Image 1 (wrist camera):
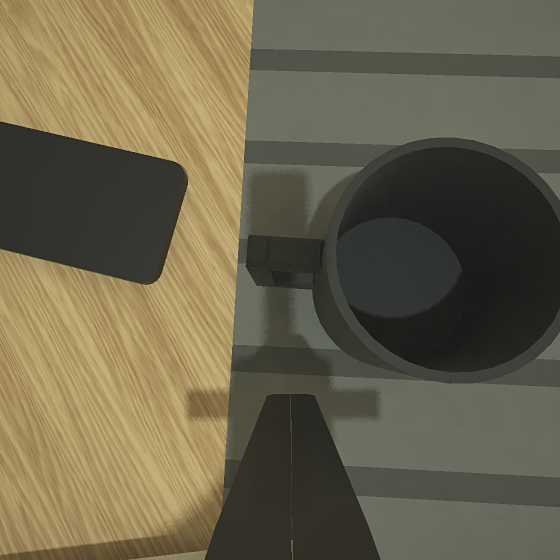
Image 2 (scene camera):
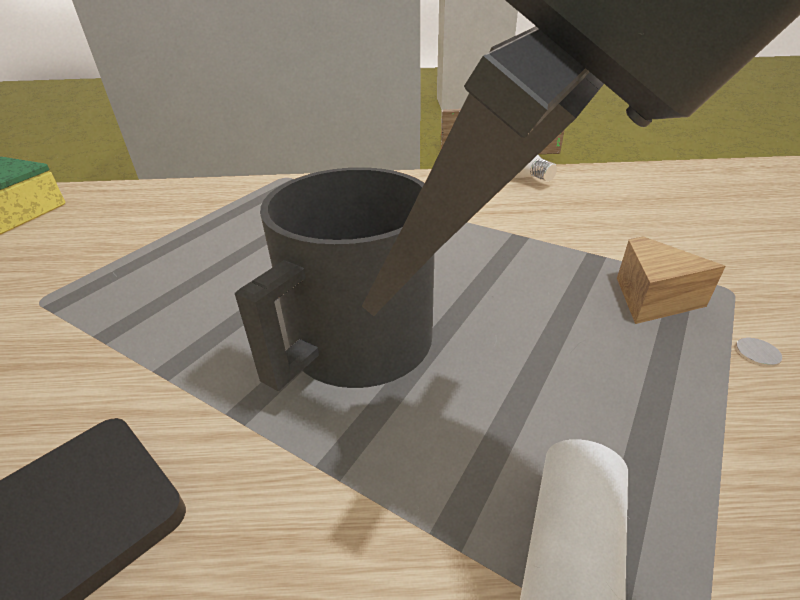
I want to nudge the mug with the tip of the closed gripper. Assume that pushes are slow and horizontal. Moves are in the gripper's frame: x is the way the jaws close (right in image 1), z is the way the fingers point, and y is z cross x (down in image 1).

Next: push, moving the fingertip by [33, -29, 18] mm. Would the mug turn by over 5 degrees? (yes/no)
no

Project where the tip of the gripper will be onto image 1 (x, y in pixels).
[387, 297]

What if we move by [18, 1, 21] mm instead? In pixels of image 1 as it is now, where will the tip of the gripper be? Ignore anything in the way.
[337, 366]

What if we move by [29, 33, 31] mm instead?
[357, 413]

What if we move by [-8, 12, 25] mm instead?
[271, 383]

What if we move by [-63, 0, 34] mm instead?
[136, 345]

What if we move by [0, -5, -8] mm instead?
[290, 403]

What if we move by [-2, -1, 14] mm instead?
[285, 373]

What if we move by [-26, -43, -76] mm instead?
[87, 512]
